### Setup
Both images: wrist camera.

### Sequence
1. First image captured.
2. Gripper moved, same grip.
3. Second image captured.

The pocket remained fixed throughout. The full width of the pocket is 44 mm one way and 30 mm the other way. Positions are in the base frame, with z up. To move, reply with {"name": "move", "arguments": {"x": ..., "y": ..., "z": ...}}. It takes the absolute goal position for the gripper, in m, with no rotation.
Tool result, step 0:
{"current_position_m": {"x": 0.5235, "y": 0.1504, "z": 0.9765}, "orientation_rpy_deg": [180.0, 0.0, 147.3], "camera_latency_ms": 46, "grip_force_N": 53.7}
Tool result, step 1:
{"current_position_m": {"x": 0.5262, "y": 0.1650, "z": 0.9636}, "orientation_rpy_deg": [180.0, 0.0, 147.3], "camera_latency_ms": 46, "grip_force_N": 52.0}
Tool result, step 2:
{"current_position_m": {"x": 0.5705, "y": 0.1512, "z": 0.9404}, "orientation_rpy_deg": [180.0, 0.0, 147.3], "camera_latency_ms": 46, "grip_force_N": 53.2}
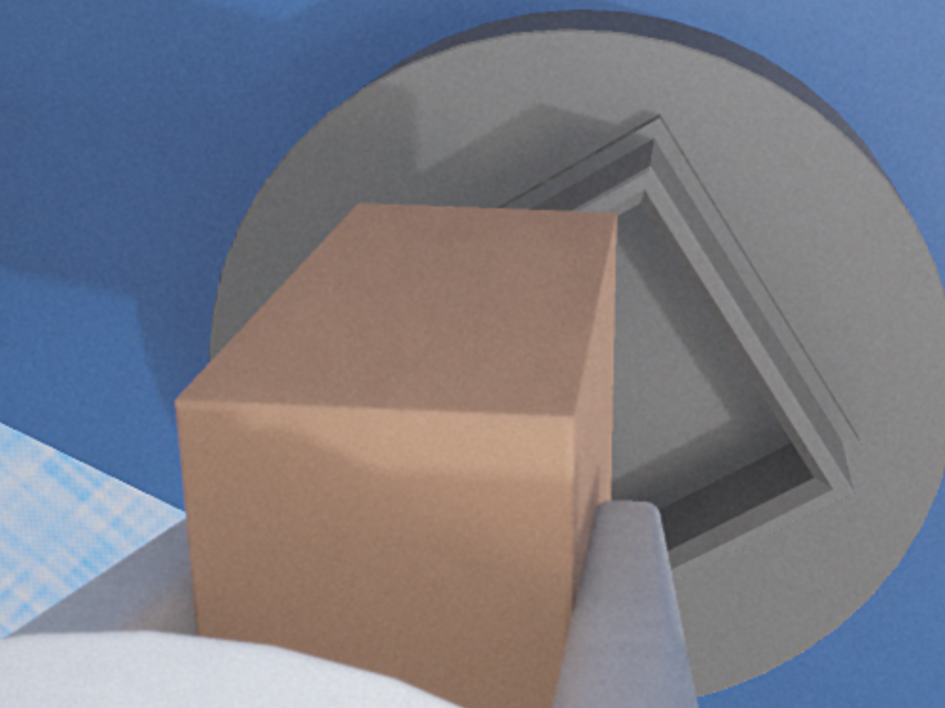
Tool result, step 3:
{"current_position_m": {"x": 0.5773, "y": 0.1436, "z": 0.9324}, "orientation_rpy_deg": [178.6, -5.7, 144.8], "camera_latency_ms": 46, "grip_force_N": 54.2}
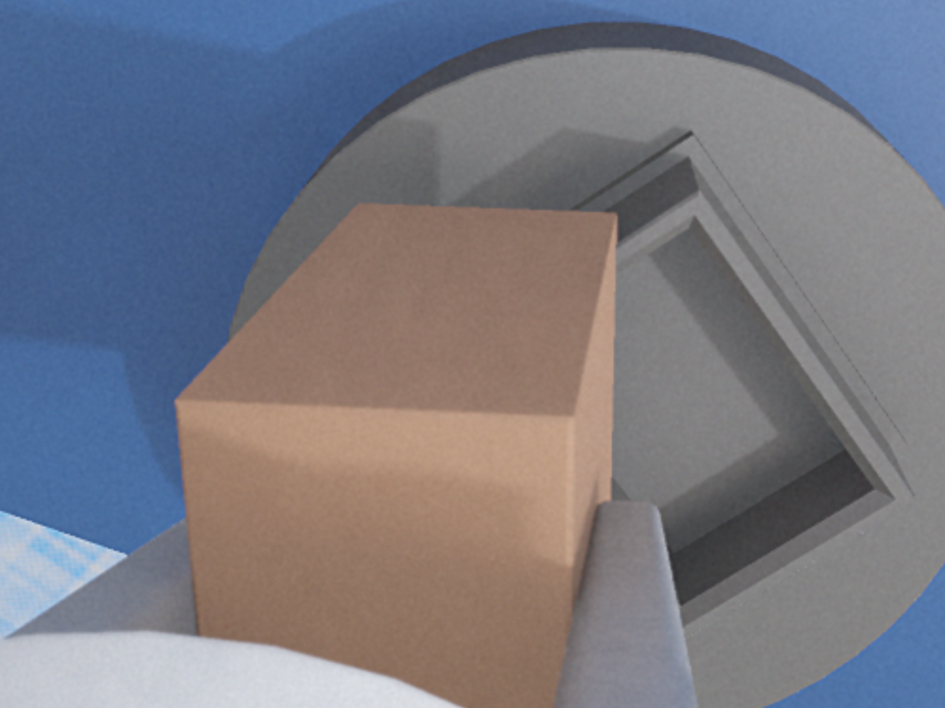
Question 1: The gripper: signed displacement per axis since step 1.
{"x": 0.0511, "y": -0.0214, "z": -0.0312}
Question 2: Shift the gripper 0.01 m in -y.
{"name": "move", "arguments": {"x": 0.5773, "y": 0.1336, "z": 0.9324}}
